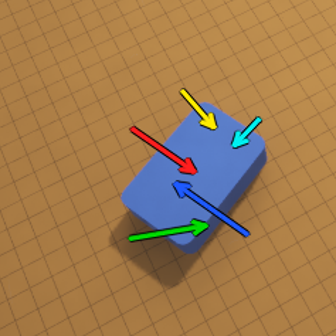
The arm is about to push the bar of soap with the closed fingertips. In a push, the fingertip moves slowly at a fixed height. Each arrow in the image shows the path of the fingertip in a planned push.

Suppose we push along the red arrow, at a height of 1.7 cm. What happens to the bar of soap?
It slides along with almost no turn.
